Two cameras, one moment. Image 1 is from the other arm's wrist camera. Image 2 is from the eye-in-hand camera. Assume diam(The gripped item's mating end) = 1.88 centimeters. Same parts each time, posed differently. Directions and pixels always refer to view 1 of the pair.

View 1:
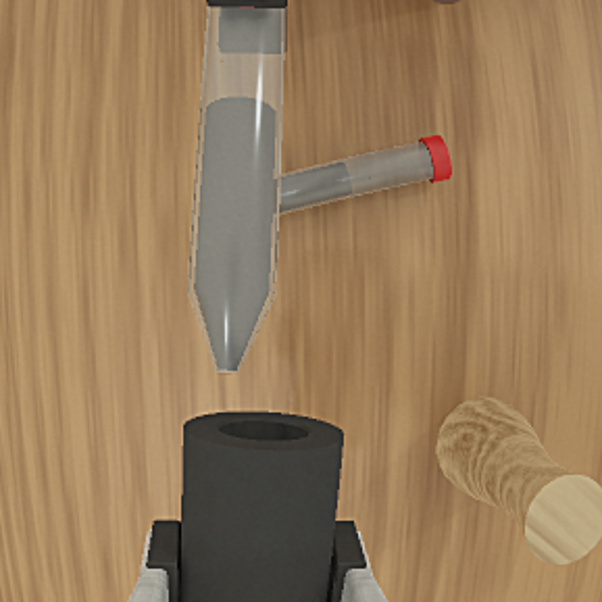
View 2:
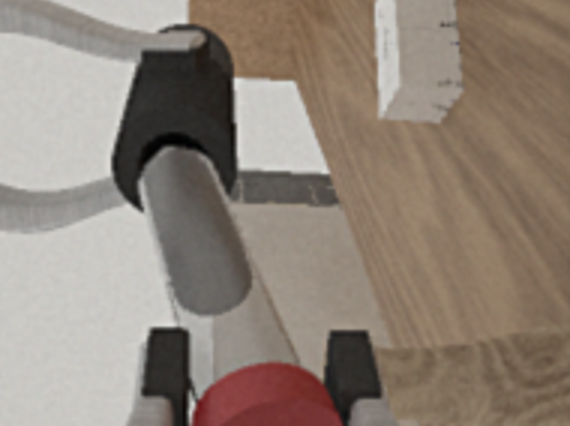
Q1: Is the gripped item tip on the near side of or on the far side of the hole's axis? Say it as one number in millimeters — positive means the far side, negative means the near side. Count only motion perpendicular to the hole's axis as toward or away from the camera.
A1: -1
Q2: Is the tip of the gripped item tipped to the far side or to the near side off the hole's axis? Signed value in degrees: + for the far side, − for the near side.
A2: -11.3
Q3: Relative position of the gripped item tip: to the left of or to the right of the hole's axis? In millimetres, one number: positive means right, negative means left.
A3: -8

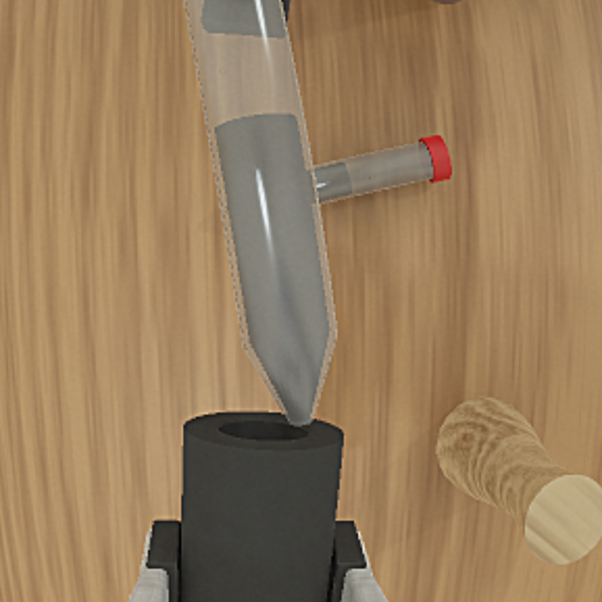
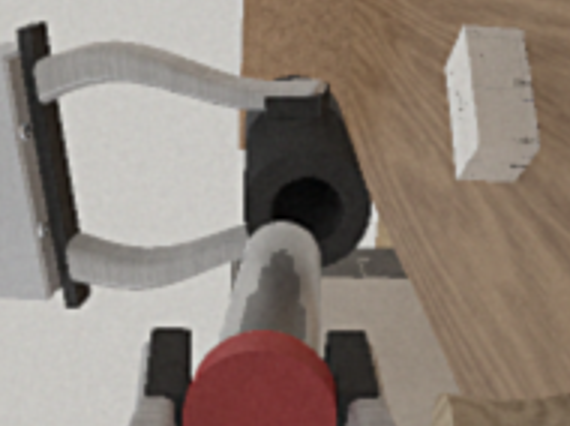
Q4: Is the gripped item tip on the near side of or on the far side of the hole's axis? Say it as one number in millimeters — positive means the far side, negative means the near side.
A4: -6
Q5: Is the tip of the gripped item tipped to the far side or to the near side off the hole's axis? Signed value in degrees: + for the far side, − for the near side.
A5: 4.1
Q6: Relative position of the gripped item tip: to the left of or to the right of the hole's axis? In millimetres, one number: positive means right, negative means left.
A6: 8

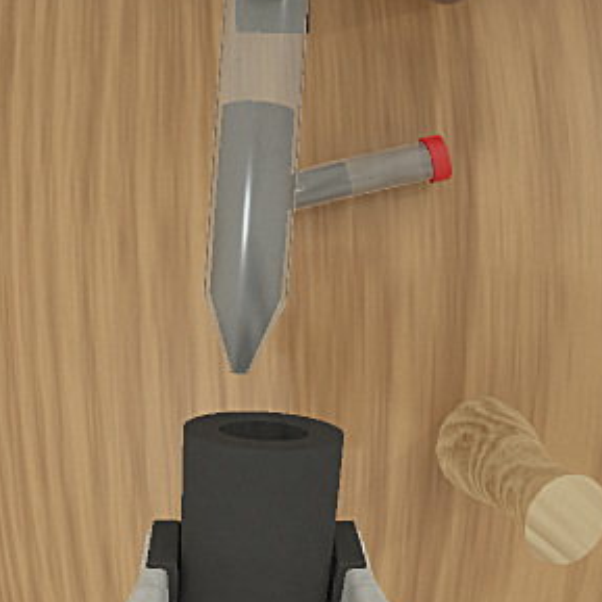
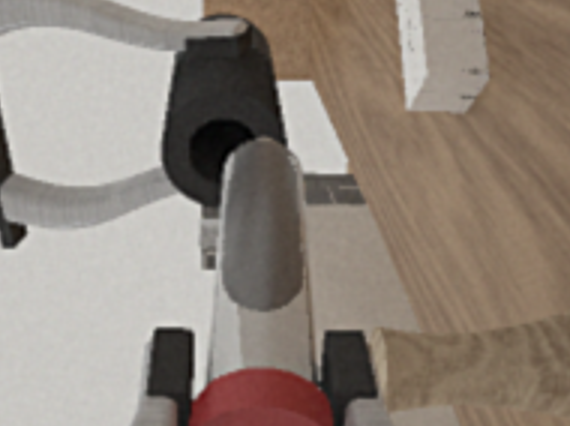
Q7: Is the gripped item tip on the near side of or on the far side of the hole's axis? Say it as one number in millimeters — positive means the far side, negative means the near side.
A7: 10
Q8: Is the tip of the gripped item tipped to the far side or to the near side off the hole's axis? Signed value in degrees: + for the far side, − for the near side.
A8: 2.8
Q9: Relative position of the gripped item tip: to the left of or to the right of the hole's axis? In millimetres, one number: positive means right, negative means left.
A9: -6

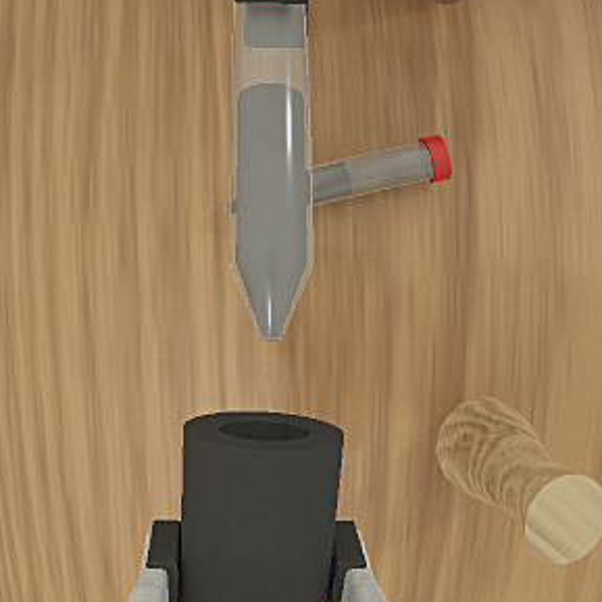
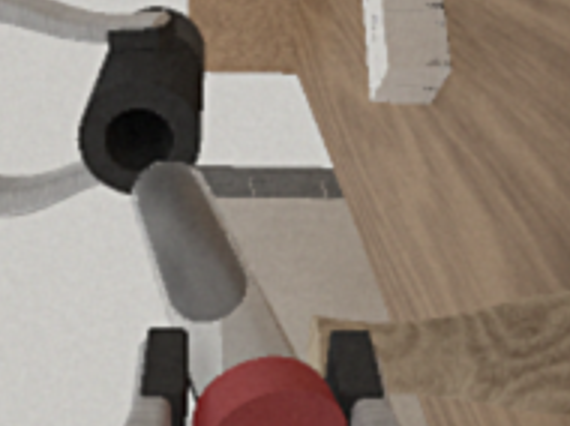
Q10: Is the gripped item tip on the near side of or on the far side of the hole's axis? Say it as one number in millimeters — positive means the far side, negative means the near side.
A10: 7
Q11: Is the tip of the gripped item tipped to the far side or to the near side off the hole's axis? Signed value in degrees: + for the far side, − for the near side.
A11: -13.0
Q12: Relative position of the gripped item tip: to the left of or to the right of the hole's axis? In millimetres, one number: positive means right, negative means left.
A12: 0

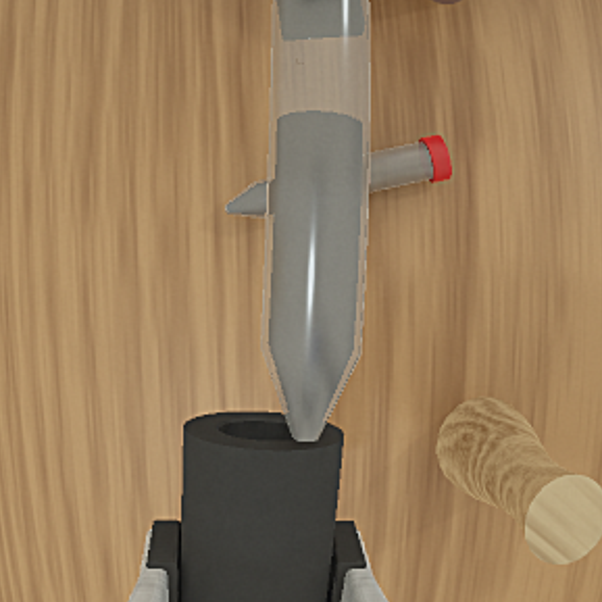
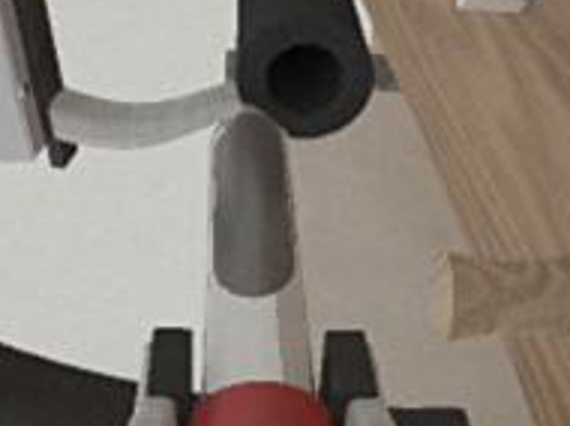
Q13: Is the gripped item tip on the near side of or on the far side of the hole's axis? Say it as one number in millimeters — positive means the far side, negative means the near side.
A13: -14
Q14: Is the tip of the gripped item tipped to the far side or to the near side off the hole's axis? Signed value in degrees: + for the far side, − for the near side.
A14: -1.0
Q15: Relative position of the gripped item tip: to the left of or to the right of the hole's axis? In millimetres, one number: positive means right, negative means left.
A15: 8

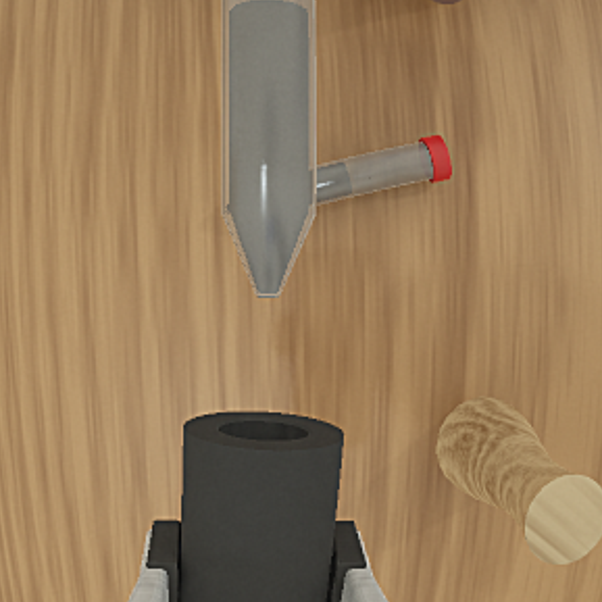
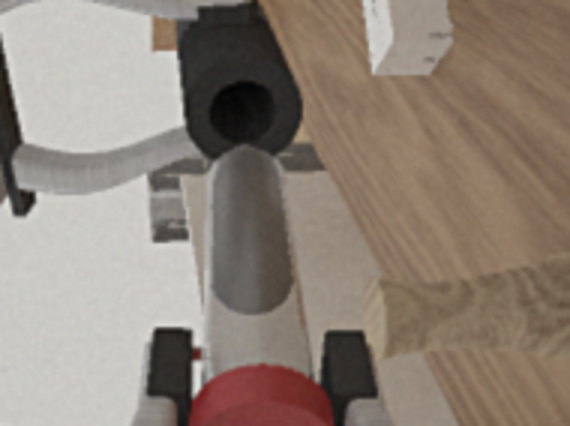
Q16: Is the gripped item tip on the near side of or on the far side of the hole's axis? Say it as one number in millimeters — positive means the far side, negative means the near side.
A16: -3
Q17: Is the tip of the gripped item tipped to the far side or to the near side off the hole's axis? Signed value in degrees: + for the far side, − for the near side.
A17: 4.5
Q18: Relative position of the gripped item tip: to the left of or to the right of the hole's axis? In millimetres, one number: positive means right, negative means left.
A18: -1
